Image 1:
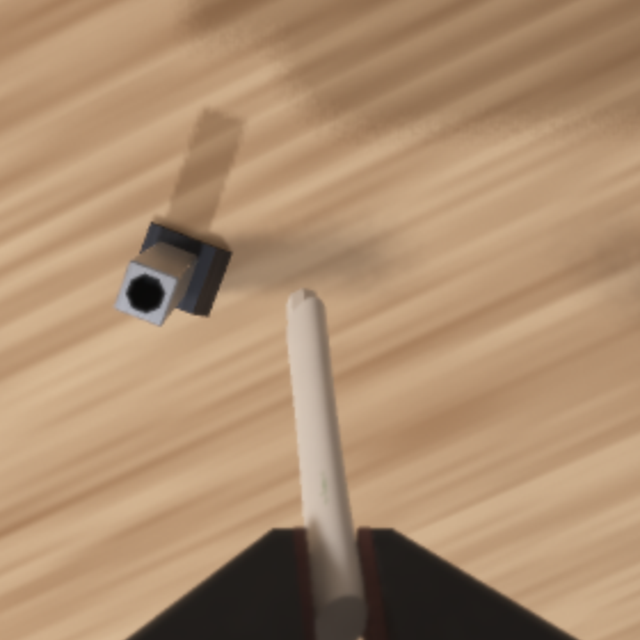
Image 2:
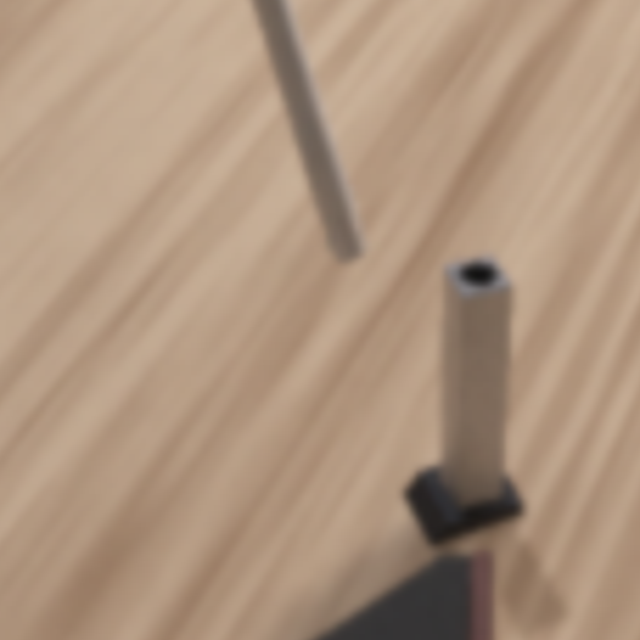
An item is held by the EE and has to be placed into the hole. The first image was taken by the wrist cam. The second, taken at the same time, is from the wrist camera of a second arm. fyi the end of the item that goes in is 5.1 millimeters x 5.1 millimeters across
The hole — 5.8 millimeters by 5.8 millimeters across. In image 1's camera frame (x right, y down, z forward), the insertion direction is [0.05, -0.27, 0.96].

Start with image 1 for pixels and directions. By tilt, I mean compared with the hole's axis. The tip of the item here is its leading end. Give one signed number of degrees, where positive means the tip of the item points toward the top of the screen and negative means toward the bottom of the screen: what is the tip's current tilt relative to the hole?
20

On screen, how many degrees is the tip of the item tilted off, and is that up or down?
20°, up

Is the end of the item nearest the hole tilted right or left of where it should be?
left

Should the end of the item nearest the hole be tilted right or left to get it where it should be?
right

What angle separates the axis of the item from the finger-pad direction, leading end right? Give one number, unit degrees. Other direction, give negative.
0

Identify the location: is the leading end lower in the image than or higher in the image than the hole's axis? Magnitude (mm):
1 mm higher
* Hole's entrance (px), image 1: (145, 293)
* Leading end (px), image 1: (303, 301)
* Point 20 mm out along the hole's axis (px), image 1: (130, 307)
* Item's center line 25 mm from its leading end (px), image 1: (312, 384)
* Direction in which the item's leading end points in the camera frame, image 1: [0.00, -0.59, 0.81]
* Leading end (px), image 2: (351, 255)
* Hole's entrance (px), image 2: (478, 274)
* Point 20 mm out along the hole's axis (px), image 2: (481, 168)
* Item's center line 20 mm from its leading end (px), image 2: (309, 125)
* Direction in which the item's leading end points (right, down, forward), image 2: [0.23, 0.82, 0.52]
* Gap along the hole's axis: 17 mm
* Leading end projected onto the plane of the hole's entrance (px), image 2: (353, 347)
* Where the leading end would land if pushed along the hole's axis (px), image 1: (302, 289)

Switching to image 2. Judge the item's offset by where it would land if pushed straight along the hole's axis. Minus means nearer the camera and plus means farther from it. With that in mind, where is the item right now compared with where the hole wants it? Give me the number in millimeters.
-18 mm

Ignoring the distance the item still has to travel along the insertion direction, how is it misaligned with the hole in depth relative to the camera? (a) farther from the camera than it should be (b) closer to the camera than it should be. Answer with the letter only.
b

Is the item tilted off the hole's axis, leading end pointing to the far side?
No
